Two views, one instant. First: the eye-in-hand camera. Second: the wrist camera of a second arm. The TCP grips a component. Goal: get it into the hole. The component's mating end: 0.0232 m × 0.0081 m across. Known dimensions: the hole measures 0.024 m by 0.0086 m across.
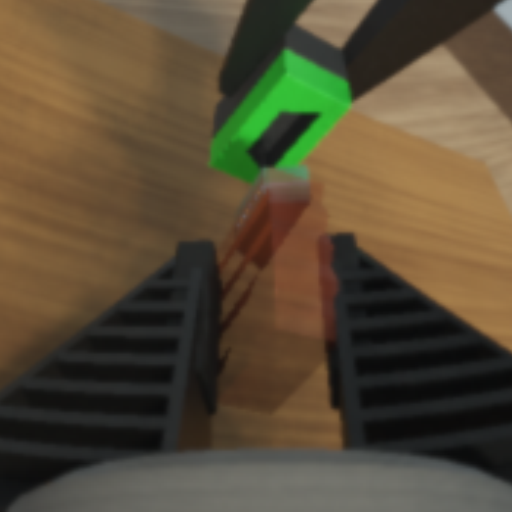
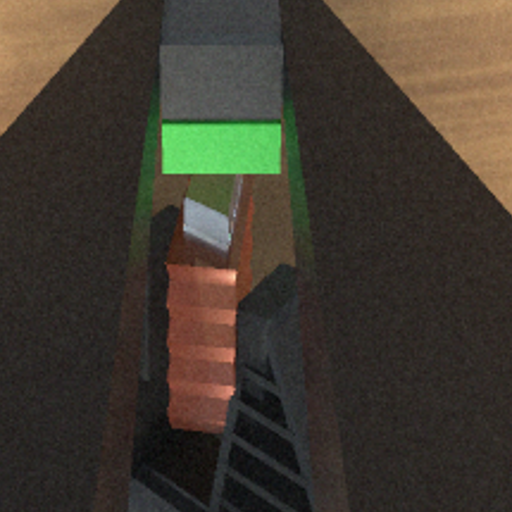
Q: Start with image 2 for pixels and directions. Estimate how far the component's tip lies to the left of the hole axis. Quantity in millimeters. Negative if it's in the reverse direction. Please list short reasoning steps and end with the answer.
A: Leading end at (213, 175), hole at (221, 111)
Gap along the axis ≈ 15.8 mm
Pushed straight in, it lands at (213, 99)
Its miss has a component of 8.0 px to the left
Scale that way ≈ 6.0 px/mm
Offset = 8.0 / 6.0 = 1.3 mm
=> 1.3

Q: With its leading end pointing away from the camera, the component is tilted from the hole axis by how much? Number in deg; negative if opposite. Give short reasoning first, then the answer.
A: Leading end at (213, 175)
30 mm back along its center line: (212, 312)
If it were straight, that would be at (214, 304)
The difference has a component of 7.6 px nearer to the camera
At about 4.1 px/mm, that's 7.6 / 4.1 = 1.9 mm
Its tail end leans asin(1.9 / 30) = 4° that way, so its leading end points further from the camera
=> 4

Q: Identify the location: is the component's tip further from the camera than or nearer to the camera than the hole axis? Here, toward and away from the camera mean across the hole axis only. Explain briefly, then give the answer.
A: Image 2: leading end at (213, 175), hole at (221, 111)
Image 1: leading end at (265, 195), hole at (278, 139)
Let g be the gap along the axis, d the offset away from image 2's camera, and s the offset to the right in image 2
s ≈ -1.3 mm
In image 2 it looks 11.0 mm out along the axis: 0.82 g - 0.58 d = 11.0
In image 1 it looks 12.0 mm out along the axis: 0.67 g + 0.61 d + 0.42 s = 12.0
Solving: g = 15.7 mm, d = 3.3 mm
=> further

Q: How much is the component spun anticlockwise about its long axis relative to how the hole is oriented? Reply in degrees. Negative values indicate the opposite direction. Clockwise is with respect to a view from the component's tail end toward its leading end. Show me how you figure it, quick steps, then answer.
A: Across its leading end, its midline runs from (191, 173) to (235, 177)
Matched to the hole, that would run from (191, 175) to (235, 175)
So it's rolled about 8° anticlockwise
=> 8

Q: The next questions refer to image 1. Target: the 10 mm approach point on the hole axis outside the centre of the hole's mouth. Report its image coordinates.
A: (279, 169)

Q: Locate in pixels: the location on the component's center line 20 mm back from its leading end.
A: (268, 265)

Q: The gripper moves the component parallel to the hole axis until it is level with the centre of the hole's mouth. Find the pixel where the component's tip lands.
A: (265, 145)

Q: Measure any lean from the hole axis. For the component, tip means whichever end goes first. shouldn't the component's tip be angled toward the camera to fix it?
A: yes

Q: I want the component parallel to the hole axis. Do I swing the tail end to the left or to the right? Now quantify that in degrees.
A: 1 degree left

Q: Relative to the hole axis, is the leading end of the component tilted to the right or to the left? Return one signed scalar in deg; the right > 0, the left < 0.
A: -1
